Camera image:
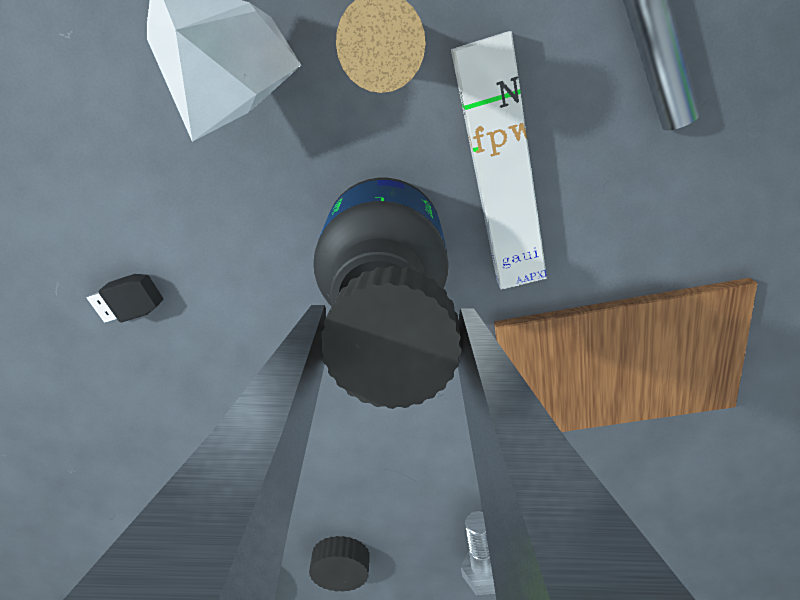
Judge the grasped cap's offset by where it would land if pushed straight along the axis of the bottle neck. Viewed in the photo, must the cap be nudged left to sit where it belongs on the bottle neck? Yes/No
Yes
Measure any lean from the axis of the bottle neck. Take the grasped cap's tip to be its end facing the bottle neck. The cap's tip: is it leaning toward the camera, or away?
away
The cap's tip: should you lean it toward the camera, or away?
toward
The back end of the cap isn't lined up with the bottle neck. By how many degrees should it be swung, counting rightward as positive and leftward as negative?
+4.3°
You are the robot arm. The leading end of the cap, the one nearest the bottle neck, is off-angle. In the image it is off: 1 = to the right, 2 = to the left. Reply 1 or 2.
1
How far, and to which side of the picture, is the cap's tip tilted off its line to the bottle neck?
4.3° to the right
